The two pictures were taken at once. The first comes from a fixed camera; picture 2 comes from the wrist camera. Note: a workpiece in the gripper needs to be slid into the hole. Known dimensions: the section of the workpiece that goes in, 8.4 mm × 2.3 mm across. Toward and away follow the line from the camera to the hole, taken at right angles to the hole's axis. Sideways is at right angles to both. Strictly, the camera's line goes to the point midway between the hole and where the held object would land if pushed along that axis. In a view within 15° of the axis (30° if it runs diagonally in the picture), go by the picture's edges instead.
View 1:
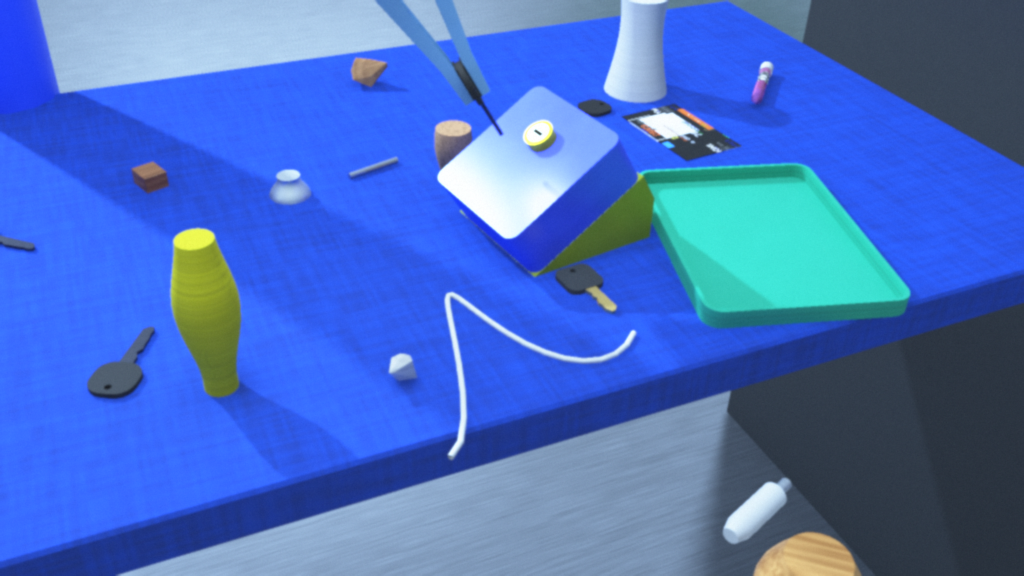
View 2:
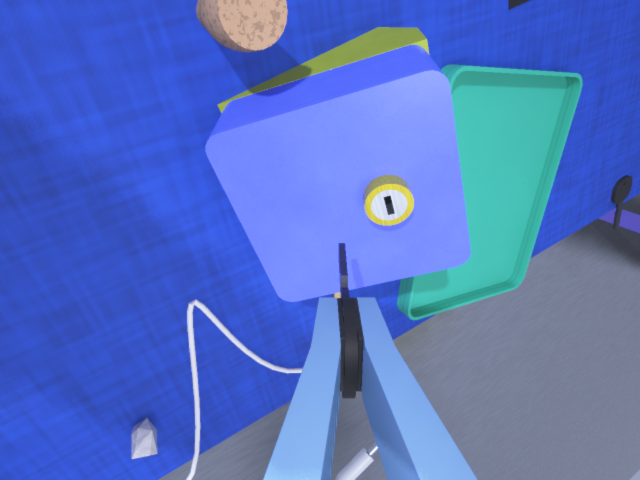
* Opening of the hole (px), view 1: [538, 132]
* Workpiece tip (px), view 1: [501, 134]
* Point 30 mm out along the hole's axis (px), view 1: [518, 100]
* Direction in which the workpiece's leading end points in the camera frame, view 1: [0.40, 0.52, 0.75]
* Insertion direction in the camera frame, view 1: [0.42, 0.54, 0.73]
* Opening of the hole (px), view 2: [389, 205]
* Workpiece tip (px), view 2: [341, 245]
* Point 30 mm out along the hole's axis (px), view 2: [399, 252]
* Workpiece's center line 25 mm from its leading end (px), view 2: [344, 294]
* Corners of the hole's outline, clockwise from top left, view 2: [383, 197], [390, 195], [394, 213], [388, 215]
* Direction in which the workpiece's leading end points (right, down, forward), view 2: [0.00, -0.62, 0.78]
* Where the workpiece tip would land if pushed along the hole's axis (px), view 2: [340, 217]
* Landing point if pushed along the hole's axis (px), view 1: [514, 153]
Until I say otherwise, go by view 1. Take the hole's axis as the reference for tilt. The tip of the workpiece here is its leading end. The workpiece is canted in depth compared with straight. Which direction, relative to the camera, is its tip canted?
Away from the camera
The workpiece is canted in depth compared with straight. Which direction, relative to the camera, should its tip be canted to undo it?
Toward the camera
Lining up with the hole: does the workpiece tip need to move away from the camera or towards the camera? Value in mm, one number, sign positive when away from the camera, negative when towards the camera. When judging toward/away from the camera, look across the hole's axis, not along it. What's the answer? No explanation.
5
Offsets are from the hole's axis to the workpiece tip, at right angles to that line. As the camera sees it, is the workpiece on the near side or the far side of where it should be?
the near side
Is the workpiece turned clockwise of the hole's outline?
Yes.
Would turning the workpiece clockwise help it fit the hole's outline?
No.
